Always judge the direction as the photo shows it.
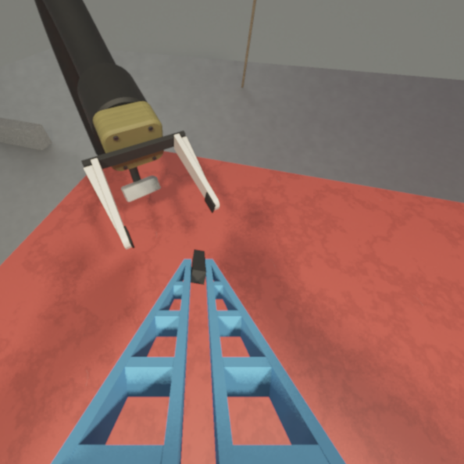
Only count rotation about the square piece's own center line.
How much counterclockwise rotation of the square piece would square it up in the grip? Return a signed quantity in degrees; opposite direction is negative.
10
